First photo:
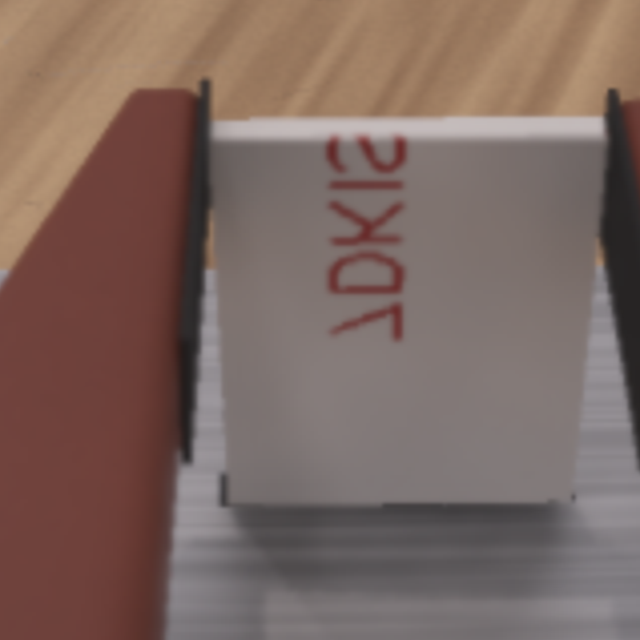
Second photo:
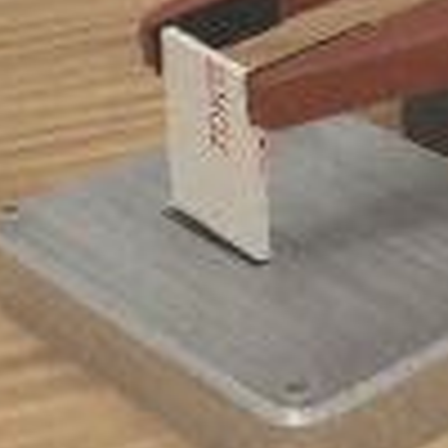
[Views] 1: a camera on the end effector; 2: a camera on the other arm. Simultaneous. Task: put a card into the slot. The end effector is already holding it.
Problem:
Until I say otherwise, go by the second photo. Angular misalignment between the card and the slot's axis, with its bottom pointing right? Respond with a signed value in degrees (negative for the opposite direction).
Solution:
-1
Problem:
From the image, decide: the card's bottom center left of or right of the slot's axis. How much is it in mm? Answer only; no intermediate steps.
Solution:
Right, 1 mm
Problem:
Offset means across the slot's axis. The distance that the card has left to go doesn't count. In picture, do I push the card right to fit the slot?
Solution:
No
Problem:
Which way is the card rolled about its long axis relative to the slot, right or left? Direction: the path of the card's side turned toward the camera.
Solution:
Left
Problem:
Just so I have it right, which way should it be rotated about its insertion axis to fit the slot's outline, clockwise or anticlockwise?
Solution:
Anticlockwise
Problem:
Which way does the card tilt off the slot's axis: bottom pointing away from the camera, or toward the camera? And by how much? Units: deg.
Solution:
Away, 2 deg
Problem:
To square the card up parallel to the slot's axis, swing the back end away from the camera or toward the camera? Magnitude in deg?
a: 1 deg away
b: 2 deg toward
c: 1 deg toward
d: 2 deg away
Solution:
d
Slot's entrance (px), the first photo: [397, 487]
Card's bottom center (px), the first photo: [400, 495]
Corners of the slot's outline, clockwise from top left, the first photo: [218, 472], [570, 468], [576, 501], [218, 506]
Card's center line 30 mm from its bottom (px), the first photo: [407, 152]
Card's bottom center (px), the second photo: [220, 230]
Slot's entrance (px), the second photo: [214, 236]
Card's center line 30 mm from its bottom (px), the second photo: [211, 64]
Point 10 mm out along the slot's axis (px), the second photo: [209, 182]
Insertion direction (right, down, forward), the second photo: [0.02, 0.90, 0.44]
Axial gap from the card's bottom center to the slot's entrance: 1 mm
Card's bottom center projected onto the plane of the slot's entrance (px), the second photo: [220, 233]
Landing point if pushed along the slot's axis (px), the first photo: [399, 501]
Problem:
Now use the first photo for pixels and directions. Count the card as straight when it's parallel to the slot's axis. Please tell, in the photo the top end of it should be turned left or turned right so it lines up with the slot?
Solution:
right
